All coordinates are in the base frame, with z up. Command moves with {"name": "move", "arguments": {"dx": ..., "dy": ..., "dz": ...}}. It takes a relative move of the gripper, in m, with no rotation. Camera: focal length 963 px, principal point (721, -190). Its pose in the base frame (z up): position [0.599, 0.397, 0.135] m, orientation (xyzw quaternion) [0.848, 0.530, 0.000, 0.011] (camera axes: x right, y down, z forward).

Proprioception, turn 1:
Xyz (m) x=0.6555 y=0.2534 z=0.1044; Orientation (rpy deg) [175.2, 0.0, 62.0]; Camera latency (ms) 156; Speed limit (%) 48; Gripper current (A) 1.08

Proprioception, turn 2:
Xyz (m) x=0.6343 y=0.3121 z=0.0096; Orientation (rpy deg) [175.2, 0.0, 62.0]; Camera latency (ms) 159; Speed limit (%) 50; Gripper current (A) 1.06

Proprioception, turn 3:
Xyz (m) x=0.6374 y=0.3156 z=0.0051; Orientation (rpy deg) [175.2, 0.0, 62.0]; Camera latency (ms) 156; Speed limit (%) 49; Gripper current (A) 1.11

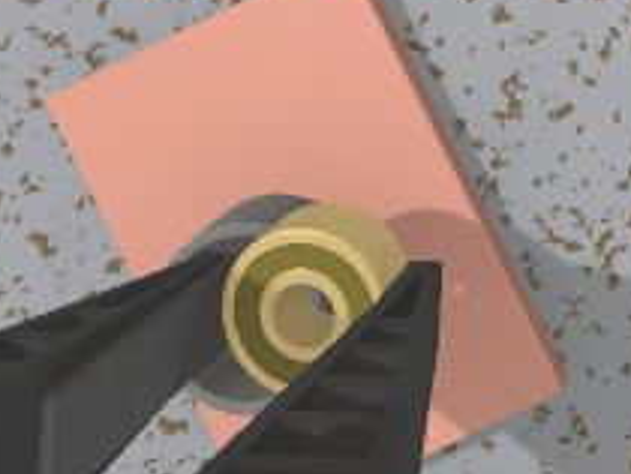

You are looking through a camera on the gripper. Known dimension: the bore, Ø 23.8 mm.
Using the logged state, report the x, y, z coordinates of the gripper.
x=0.6374 y=0.3156 z=0.0051
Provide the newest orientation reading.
[175.2, 0.0, 62.0]
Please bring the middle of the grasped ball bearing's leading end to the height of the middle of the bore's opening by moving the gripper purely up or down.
{"name": "move", "arguments": {"dx": 0.0000, "dy": 0.0000, "dz": -0.0012}}
